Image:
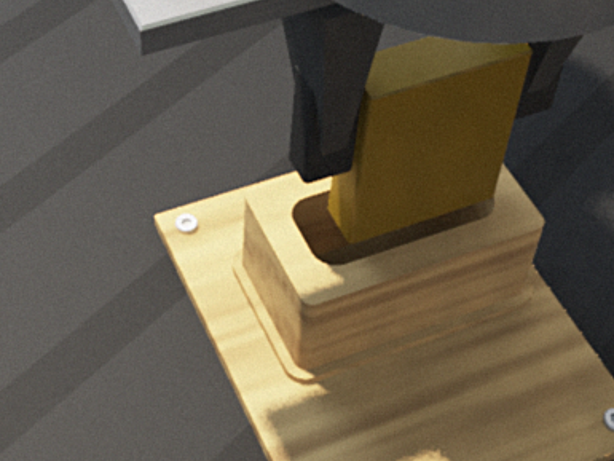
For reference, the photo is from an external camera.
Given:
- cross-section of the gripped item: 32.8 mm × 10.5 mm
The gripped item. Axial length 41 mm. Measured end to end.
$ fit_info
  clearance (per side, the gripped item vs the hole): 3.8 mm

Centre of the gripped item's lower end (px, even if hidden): (411, 202)
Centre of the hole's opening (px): (393, 207)
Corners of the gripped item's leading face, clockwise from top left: (328, 208), (468, 163), (493, 197), (350, 244)
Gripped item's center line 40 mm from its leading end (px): (438, 59)
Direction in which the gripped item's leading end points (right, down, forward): [-0.01, 0.69, 0.72]
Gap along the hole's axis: 1 mm
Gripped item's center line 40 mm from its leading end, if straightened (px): (438, 59)
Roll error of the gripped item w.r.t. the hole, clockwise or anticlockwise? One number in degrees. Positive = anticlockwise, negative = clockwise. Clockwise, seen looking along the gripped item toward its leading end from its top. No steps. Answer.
0
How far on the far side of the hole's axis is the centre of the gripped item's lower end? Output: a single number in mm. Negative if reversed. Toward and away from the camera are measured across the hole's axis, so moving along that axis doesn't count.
1
